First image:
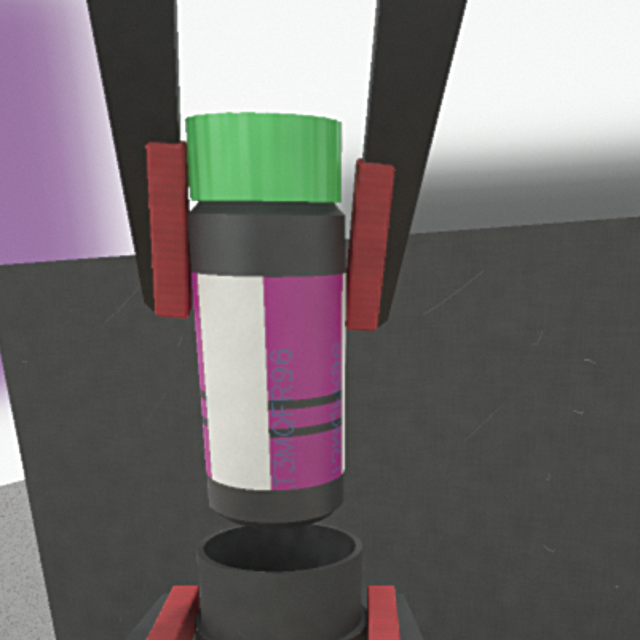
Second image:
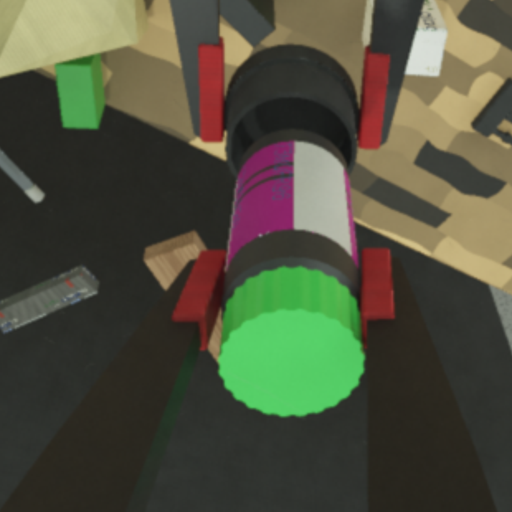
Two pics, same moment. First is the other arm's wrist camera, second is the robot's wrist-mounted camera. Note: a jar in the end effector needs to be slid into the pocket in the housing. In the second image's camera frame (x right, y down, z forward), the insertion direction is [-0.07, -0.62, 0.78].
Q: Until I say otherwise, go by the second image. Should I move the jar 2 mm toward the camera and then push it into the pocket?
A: Not yet. Swing the jar's tail end 4.2° away from the camera, pivoting on its leading end. Then make that move, and push it straight in.
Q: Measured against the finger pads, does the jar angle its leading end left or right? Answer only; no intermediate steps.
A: Left
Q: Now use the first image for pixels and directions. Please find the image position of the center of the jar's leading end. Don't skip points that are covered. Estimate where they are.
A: (277, 507)
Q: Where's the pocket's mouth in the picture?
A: (280, 545)
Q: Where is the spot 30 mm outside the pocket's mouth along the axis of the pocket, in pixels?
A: (275, 395)
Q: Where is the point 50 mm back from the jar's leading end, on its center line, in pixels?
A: (268, 240)
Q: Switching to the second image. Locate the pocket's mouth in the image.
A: (291, 151)
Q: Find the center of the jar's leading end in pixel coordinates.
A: (293, 174)
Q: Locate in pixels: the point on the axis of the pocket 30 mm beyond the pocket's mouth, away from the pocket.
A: (290, 222)
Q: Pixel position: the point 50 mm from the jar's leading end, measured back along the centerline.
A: (292, 301)
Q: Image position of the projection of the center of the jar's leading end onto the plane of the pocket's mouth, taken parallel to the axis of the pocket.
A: (293, 158)
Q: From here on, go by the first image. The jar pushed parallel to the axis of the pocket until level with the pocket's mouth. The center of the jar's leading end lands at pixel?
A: (278, 541)
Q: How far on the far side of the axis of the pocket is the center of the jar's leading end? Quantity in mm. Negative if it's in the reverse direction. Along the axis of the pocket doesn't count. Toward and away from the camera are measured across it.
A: 2
